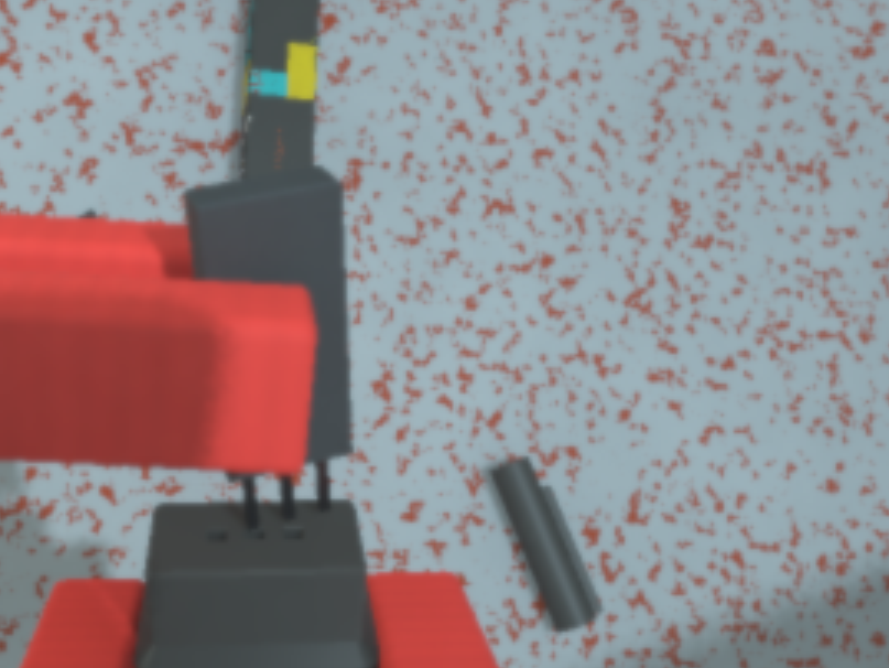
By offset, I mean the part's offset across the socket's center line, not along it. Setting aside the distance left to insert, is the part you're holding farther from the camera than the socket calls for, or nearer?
Farther

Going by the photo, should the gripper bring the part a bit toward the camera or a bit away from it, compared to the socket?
A bit toward the camera, 1.9 mm.

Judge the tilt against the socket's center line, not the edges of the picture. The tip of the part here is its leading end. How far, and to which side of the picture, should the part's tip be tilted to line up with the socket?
4° to the left

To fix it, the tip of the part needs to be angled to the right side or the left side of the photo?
It needs to be angled to the left side.

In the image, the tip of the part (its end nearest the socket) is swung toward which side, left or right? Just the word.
right

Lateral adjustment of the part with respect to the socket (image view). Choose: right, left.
Left

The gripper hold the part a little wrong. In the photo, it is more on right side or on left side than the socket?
Right side

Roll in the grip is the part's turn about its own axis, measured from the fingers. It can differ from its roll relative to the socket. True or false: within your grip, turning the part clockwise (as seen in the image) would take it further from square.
False

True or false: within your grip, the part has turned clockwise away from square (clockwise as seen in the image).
False

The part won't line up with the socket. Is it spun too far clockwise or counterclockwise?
It's spun 16° too far counterclockwise.

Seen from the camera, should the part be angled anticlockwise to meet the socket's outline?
No

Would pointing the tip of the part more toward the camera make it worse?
No

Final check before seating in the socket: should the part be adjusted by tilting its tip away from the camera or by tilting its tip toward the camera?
It should be adjusted by tilting its tip 6° toward the camera.

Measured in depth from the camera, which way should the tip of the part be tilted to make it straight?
Toward the camera
